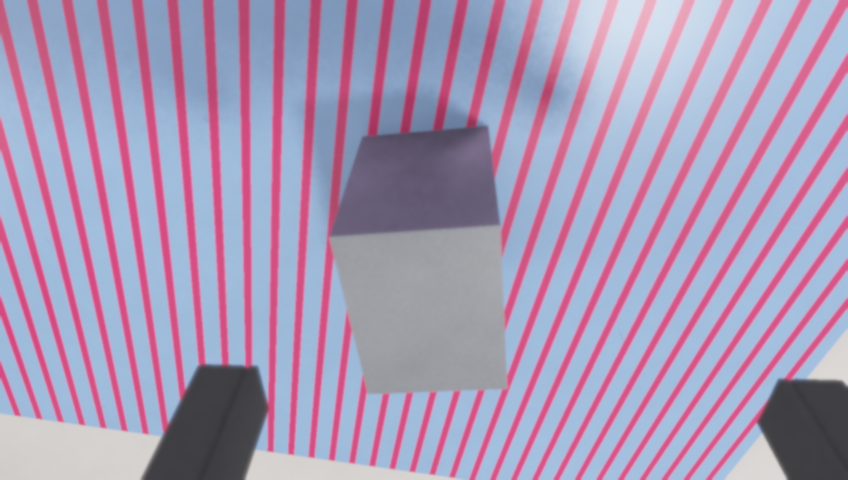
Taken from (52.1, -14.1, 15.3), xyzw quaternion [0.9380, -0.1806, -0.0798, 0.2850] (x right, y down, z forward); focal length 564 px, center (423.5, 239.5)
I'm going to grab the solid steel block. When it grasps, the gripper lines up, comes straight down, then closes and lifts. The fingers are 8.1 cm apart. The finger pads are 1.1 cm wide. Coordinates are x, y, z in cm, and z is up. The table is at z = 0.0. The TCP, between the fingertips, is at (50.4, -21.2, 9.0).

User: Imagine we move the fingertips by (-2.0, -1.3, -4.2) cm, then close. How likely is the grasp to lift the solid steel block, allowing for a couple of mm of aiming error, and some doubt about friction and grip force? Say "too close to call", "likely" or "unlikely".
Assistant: too close to call
